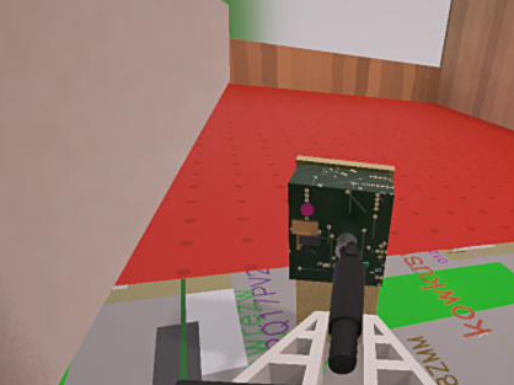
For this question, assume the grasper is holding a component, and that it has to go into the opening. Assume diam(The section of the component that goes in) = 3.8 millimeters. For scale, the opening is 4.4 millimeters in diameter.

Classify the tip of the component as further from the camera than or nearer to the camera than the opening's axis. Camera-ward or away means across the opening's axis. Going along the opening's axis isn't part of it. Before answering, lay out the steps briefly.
Tip at (351, 246), opening at (345, 251)
Gap along the axis ≈ 0.2 mm
Pushed straight in, it lands at (351, 245)
Its miss has a component of 6.4 px nearer to the camera
Scale that way ≈ 2.59 px/mm
Offset = 6.4 / 2.59 = 2.5 mm
=> nearer
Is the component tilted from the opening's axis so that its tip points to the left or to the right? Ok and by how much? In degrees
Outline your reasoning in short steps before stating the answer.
Tip at (351, 246)
50 mm back along its center line: (343, 346)
If it were straight, that would be at (343, 346)
The difference has a component of 0.0 px to the left
At about 4.44 px/mm, that's 0.0 / 4.44 = 0.0 mm
Its tail end leans asin(0.0 / 50) = 0° that way
=> 0°
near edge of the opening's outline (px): (346, 246)
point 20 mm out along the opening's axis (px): (342, 282)
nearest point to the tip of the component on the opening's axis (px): (345, 251)
